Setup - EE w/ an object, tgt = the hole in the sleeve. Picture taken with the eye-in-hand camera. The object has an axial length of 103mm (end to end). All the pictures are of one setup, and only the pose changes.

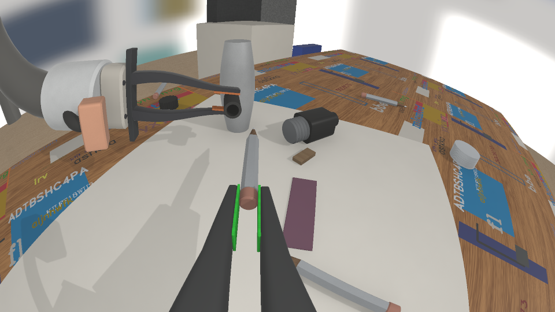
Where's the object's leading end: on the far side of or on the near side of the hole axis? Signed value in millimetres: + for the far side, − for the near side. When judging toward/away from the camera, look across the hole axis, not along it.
22

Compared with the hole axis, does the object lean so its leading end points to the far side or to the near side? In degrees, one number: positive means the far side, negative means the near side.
2

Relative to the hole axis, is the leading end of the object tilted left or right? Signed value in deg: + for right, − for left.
9

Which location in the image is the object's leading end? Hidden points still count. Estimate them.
(253, 127)

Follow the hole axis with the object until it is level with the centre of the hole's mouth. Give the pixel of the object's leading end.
(253, 127)

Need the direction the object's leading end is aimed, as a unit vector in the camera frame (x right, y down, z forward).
[-0.06, -0.53, 0.85]

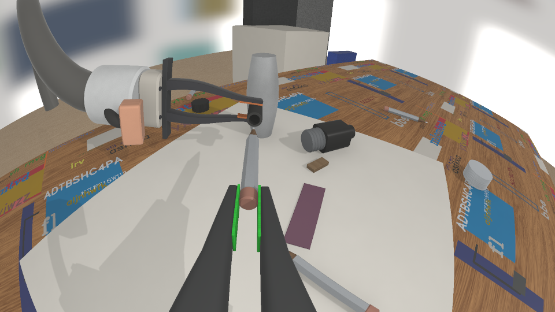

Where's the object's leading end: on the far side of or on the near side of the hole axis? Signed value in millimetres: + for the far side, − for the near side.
0

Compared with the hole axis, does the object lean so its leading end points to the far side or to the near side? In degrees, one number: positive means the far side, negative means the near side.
0

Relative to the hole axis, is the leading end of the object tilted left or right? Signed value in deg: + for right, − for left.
0

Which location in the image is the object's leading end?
(253, 127)

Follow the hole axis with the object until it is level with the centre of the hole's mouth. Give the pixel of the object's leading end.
(254, 119)

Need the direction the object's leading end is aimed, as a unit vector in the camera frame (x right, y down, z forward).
[-0.06, -0.53, 0.85]
